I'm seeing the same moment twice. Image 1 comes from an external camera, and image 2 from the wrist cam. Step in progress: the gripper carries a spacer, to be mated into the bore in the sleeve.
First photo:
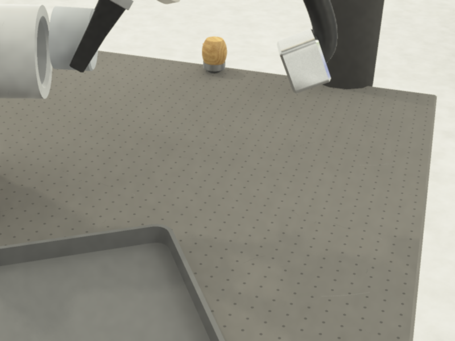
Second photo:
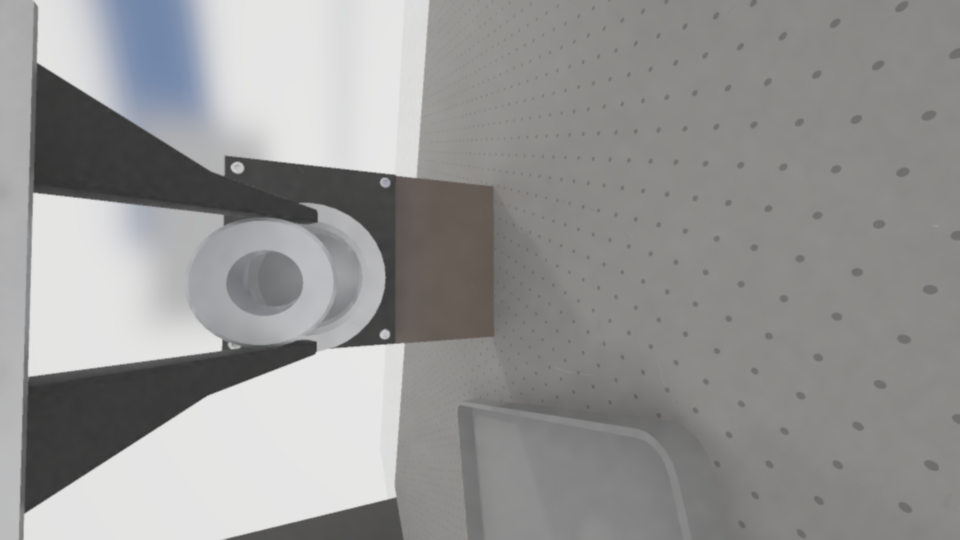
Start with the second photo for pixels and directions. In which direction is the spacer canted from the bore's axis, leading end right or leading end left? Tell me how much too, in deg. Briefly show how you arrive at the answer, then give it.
Leading end at (275, 279)
20 mm back along its center line: (267, 282)
If it were straight, that would be at (264, 279)
The difference has a component of 3.1 px right
At about 4.33 px/mm, that's 3.1 / 4.33 = 0.7 mm
Its tail end leans asin(0.7 / 20) = 2° that way, so its leading end points left
Final answer: Left, 2°
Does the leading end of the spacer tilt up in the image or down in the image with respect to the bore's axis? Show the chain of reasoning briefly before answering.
Leading end at (275, 279)
20 mm back along its center line: (267, 282)
If it were straight, that would be at (264, 279)
The difference has a component of 3.5 px down in the image
At about 3.73 px/mm, that's 3.5 / 3.73 = 0.9 mm
Its tail end leans asin(0.9 / 20) = 3° that way, so its leading end points up in the image
Final answer: Up
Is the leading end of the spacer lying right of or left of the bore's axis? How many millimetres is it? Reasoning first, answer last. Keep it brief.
Leading end at (275, 279), bore at (308, 277)
Gap along the axis ≈ 7.1 mm
Pushed straight in, it lands at (279, 279)
Its miss has a component of 29.0 px left
Scale that way ≈ 3.28 px/mm
Offset = 29.0 / 3.28 = 8.8 mm
Final answer: Left, 8.8 mm
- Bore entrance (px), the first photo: (44, 52)
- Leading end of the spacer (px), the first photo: (55, 37)
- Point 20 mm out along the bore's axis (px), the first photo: (79, 52)
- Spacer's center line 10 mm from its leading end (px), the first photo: (73, 38)
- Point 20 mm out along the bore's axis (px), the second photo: (303, 277)
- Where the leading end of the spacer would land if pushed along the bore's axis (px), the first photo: (42, 37)
